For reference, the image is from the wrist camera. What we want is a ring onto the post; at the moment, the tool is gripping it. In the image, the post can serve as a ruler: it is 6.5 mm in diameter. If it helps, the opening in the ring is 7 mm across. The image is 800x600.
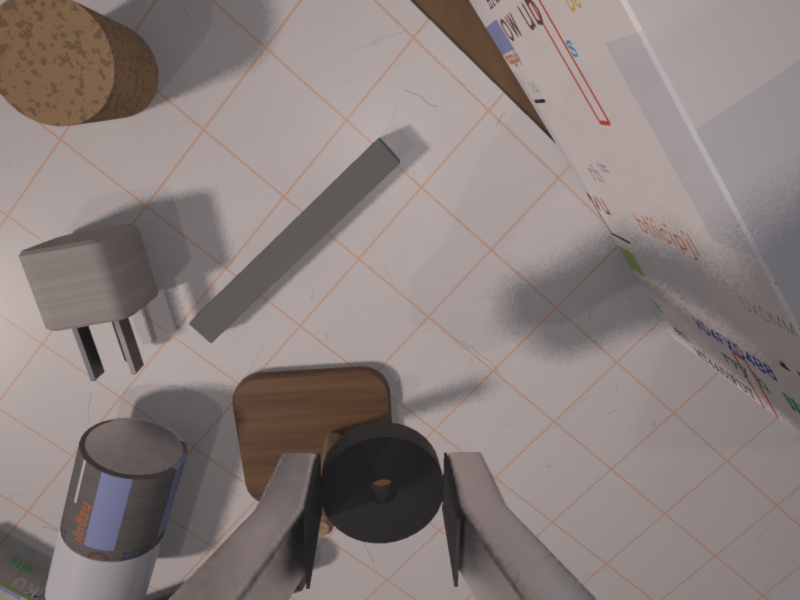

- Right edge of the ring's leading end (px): [439, 476]
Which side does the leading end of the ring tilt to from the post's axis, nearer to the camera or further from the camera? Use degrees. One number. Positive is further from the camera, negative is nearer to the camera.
0
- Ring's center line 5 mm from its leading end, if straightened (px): [381, 486]
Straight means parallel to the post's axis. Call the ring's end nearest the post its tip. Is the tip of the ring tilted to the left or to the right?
The tip is tilted to the left.
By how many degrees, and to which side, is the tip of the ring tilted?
3° to the left
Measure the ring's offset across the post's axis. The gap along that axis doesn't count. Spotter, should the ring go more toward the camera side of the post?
No
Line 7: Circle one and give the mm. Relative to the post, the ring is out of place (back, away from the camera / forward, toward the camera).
Forward, toward the camera, 23.6 mm
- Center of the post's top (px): [321, 528]
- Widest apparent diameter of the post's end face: 15 px
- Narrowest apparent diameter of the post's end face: 12 px
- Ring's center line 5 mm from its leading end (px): [382, 485]
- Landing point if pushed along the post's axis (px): [381, 457]
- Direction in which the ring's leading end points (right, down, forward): [-0.09, -0.30, 0.95]
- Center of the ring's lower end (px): [381, 474]
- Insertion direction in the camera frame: [-0.03, -0.30, 0.95]
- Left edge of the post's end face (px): [314, 528]
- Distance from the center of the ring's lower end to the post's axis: 27.7 mm
